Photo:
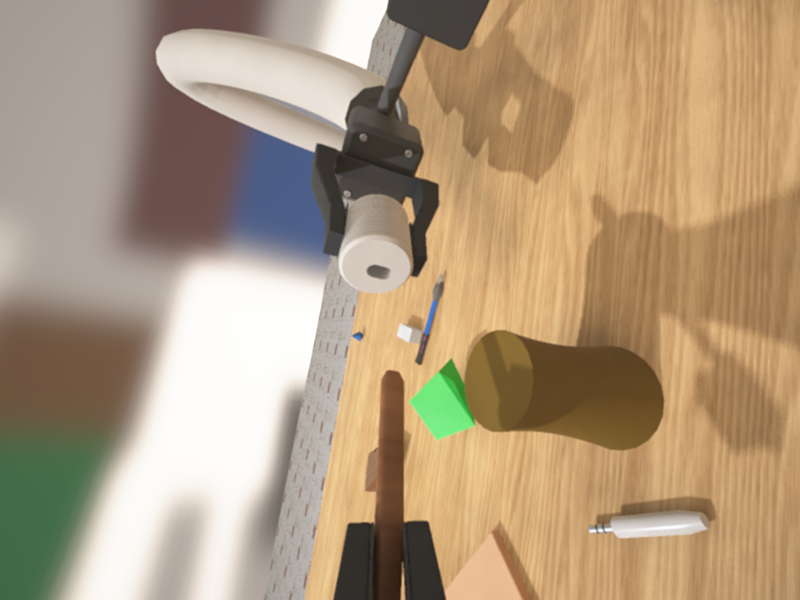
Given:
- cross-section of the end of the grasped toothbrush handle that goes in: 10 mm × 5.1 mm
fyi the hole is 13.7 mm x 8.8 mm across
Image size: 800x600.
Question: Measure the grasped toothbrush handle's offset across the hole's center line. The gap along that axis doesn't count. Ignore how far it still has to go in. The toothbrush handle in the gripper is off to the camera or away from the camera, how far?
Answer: Away from the camera, 5.8 mm.
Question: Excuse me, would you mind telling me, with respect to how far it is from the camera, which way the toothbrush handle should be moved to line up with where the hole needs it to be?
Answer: Nearer the camera
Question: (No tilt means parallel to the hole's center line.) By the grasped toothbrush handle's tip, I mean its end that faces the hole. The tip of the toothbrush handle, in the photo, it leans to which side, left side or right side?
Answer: right
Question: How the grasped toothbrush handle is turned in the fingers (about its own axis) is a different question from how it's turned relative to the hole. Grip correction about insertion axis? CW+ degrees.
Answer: -20°
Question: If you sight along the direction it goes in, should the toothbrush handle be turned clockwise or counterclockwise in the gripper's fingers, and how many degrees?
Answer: Counterclockwise, 20 degrees
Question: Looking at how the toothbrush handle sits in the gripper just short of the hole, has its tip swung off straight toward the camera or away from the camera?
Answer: Its tip has swung 7° toward the camera.
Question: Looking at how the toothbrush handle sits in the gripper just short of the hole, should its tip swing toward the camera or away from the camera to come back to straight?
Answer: Its tip should swing 7° away from the camera.
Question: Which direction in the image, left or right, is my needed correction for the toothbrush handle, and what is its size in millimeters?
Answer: Left, 5.6 mm
